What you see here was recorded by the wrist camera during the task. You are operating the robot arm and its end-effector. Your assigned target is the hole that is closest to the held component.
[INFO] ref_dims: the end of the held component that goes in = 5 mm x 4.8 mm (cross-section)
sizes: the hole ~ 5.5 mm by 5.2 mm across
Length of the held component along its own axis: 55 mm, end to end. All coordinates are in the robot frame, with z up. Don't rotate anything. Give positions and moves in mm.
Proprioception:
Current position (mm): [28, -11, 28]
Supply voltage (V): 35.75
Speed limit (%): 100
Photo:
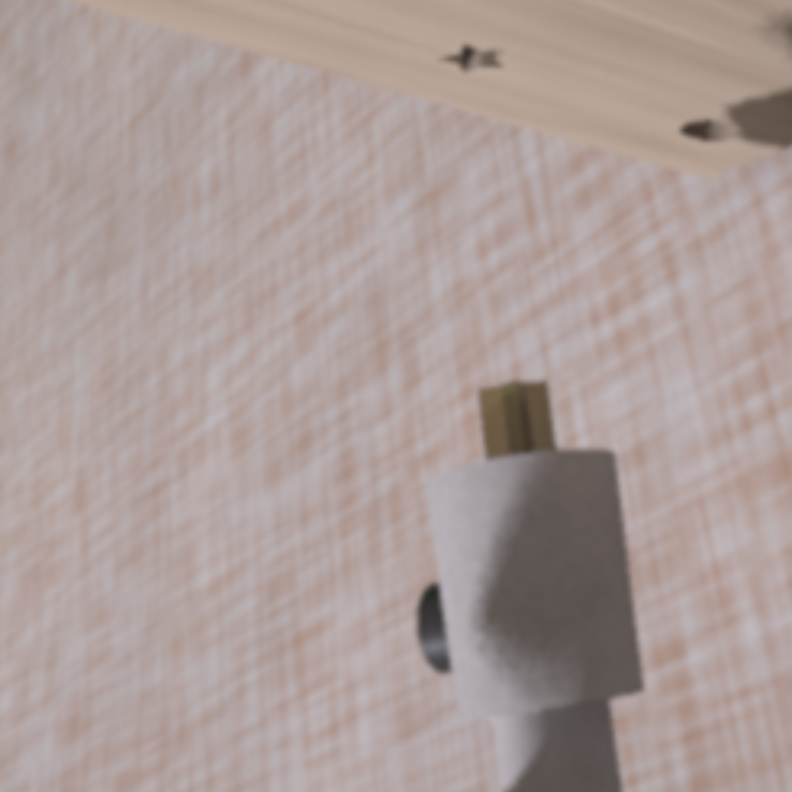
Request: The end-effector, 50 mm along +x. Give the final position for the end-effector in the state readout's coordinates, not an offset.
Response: [78, -11, 28]
